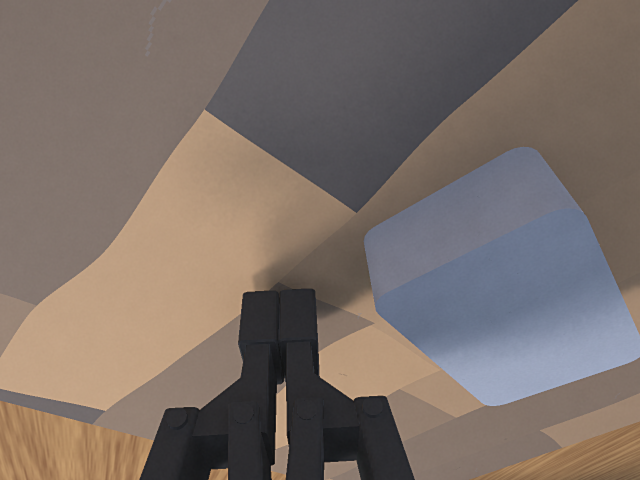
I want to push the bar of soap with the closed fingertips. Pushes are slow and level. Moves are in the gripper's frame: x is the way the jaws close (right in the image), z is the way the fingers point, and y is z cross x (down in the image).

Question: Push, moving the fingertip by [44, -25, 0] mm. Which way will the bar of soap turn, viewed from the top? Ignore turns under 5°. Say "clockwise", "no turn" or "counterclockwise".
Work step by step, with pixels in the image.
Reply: The push goes from [282, 314] to [436, 249].
In the image, it goes mostly right.
The center of mass is at [506, 298]. Projected to the push's height, it's at [498, 280].
The push's line passes above the center of mass.
Pushing right, above the center of mass, turns it clockwise.
Answer: clockwise

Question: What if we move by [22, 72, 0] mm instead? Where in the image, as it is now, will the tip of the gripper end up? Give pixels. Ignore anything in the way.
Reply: [347, 413]
